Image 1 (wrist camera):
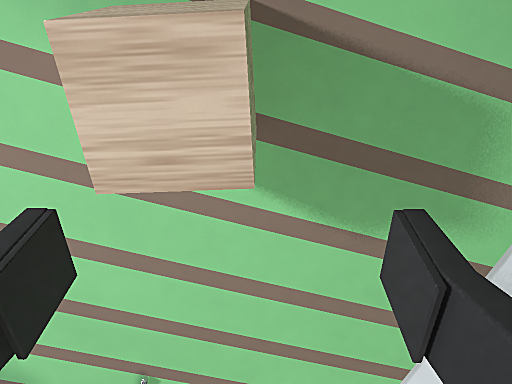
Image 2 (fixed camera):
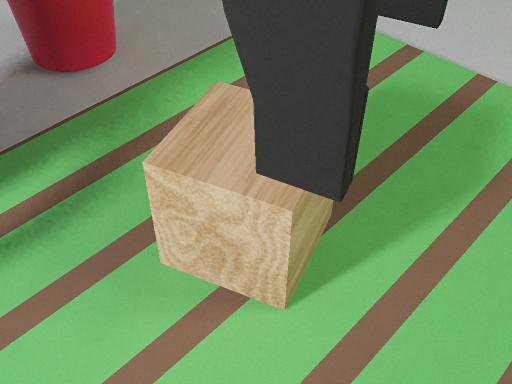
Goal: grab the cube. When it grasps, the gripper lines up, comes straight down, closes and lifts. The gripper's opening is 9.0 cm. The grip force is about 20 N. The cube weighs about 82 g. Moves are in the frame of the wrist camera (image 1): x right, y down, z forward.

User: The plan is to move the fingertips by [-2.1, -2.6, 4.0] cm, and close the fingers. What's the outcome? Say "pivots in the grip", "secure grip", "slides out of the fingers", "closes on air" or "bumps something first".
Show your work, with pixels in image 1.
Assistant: Open fingertips: [66, 162] and [296, 162]
Their height above the table: 2.4 cm
Way in: clear.
The fingers overlap it by 2.8 cm from their tips.
Width at the pads: 5.0 cm
Once gripped, the pads press on it head-on.
Weight: about 82 g
Center of mass: [177, 90], 2.4 cm horizontally from the middle of where it's gripped
The pads can hold that.
Answer: secure grip

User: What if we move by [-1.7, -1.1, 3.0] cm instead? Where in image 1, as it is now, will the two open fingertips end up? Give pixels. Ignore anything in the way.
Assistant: [63, 200] and [310, 201]

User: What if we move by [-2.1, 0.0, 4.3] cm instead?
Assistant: [69, 228] and [294, 229]

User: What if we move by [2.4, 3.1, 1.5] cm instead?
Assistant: [164, 333] and [445, 335]

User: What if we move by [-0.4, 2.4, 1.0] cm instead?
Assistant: [69, 315] and [360, 317]

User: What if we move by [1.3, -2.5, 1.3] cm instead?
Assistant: [128, 158] and [412, 158]
